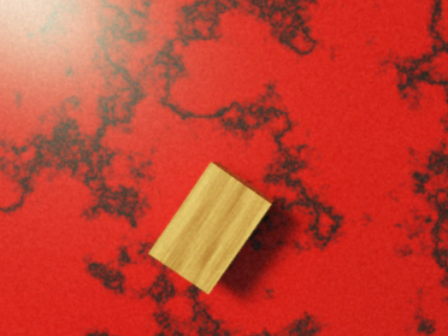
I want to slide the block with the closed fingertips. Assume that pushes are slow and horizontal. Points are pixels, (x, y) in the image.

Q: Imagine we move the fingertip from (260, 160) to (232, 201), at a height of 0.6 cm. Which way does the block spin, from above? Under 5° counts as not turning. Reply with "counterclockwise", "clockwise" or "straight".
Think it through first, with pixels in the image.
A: In the image, it goes mostly down.
The center of mass is at (213, 225).
The push's line passes through the center of mass.
Pushing down, through the center of mass, slides it with almost no turn.
Answer: straight
